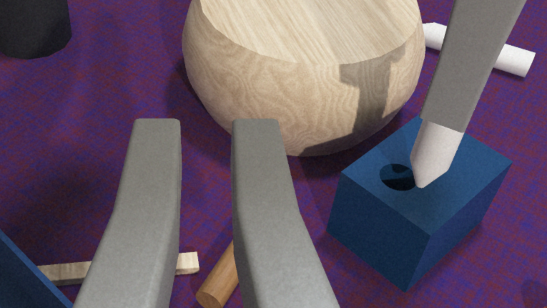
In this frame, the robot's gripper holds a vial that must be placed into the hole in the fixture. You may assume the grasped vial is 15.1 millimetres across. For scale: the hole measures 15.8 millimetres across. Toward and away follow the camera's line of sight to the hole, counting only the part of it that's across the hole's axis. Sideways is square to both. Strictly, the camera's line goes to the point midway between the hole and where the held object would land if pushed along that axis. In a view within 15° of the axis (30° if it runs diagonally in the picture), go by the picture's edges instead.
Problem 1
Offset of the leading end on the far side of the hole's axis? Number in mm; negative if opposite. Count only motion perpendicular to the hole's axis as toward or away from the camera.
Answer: -7
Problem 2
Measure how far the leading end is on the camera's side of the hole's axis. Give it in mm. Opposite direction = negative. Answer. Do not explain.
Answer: 7
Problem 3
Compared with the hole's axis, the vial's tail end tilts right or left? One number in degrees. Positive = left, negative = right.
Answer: 0
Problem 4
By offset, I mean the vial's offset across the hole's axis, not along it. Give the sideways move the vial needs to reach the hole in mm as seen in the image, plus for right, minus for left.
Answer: -9 mm
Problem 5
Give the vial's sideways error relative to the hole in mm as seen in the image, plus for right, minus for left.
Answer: +9 mm
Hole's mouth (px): (398, 177)
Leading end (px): (420, 184)
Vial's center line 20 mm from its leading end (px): (434, 148)
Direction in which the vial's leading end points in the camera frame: [-0.03, 0.69, 0.73]
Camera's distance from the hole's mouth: 28.4 cm
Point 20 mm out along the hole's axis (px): (410, 142)
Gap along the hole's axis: 7 mm
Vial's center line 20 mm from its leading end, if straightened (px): (434, 148)
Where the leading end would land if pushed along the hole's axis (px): (415, 196)
